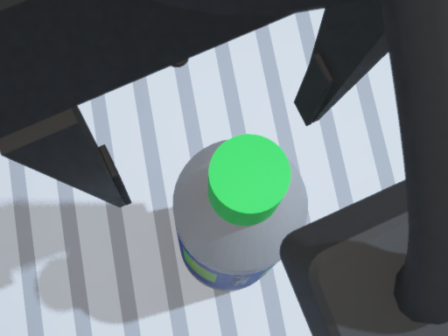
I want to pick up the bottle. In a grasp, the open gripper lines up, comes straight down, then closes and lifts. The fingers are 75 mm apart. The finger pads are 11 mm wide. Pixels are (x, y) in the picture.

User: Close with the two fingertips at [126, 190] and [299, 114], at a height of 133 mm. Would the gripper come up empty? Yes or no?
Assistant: Yes
